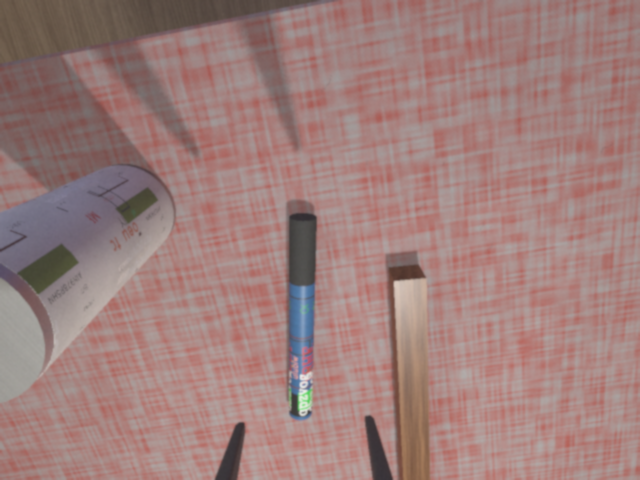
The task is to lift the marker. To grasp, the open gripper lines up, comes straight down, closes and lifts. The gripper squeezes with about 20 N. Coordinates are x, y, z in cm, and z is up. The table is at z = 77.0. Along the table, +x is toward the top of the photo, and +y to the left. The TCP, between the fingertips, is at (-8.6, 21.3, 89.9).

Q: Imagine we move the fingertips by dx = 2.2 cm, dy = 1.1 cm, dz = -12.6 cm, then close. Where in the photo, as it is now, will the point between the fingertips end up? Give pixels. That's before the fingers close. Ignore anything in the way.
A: (290, 236)

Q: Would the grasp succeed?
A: Yes
